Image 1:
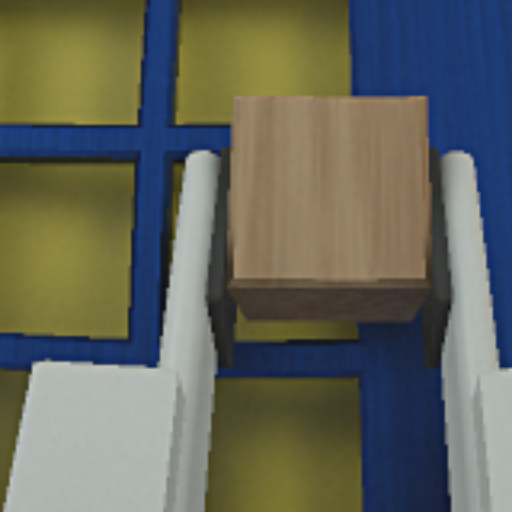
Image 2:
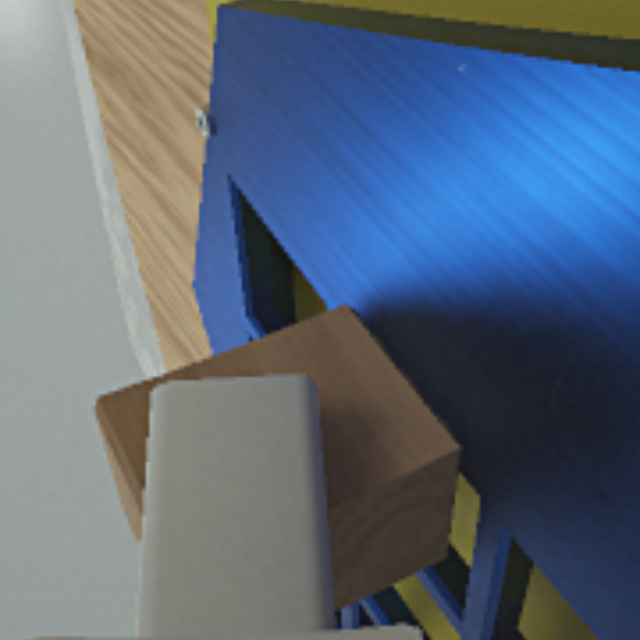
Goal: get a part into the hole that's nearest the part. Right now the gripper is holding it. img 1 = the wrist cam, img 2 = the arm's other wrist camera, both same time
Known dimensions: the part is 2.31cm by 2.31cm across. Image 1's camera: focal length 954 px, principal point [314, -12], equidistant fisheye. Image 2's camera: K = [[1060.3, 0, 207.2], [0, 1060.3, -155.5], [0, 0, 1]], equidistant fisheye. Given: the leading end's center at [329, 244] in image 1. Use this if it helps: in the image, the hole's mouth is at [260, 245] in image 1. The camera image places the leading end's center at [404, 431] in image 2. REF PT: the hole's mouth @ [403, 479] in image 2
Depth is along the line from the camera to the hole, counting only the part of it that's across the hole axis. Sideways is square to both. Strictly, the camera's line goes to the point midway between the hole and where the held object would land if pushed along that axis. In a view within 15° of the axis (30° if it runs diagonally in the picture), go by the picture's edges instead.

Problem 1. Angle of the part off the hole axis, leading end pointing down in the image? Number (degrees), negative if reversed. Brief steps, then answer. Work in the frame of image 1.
Leading end at [329, 244]
30 mm back along its center line: [329, 189]
If it were straight, that would be at [329, 189]
The difference has a component of 0.0 px down in the image
At about 8.33 px/mm, that's 0.0 / 8.33 = 0.0 mm
Its back end leans asin(0.0 / 30) = 0° that way
Final answer: 0
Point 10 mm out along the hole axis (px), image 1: [255, 229]
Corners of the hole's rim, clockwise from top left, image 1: [169, 155], [353, 153], [359, 337], [163, 338]
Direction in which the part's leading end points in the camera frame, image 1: [0.01, 0.46, 0.89]
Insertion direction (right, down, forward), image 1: [0.01, 0.46, 0.89]
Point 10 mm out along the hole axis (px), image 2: [327, 514]
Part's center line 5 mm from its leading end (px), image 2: [364, 450]
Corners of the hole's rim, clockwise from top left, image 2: [345, 332], [475, 496], [458, 615], [349, 465]
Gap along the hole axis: 0.1 mm
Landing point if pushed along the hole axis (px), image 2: [405, 431]
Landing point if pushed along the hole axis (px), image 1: [329, 244]
